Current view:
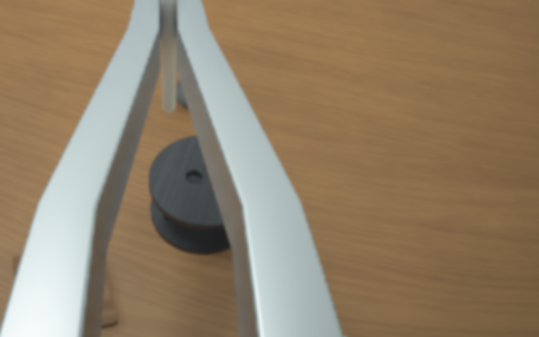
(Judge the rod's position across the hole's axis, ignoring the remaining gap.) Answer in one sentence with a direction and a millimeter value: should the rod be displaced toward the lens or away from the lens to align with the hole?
It should be displaced 10.7 mm toward the lens.

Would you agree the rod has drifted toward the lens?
No

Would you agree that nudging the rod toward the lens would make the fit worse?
No

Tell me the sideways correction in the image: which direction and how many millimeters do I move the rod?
Right, 11.4 mm

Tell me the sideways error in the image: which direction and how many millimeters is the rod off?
Left, 11.4 mm
